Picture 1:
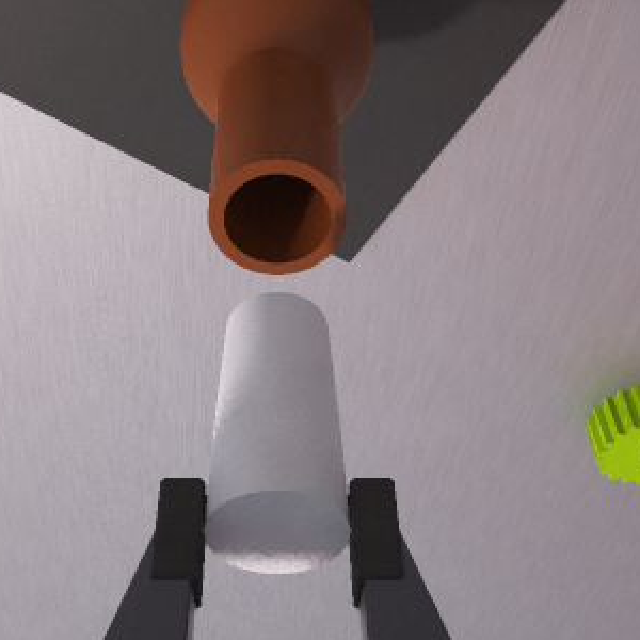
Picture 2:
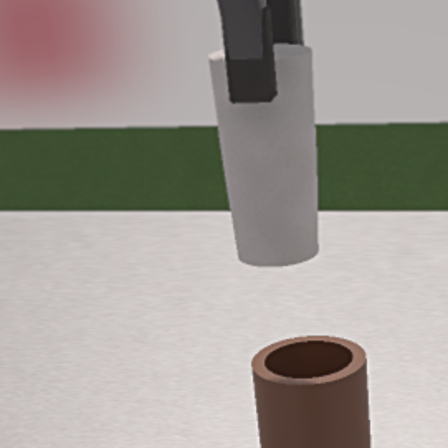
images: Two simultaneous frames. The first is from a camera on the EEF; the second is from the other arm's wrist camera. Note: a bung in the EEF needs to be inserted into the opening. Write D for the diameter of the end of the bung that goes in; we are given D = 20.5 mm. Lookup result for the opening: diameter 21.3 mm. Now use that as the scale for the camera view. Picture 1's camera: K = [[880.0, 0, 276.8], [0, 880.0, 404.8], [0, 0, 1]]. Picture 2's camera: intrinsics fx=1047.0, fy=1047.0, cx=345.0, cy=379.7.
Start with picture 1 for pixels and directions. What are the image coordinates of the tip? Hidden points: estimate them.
(277, 331)

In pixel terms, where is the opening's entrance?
(277, 220)

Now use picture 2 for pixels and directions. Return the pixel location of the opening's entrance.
(308, 358)

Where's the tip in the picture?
(278, 253)

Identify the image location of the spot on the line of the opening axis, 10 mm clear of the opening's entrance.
(305, 320)

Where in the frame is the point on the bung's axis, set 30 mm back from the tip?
(266, 120)

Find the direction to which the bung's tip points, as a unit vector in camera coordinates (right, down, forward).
[0.06, 0.90, 0.44]

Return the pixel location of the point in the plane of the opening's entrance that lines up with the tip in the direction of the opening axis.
(287, 358)

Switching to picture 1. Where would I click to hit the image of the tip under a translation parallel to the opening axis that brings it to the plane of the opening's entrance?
(277, 241)

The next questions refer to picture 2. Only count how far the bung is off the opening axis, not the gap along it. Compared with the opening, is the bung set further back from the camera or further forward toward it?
Further back

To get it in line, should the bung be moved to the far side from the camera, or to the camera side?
To the camera side, 1.0 mm.

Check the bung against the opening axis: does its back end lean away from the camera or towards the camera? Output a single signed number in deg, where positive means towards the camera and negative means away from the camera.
0
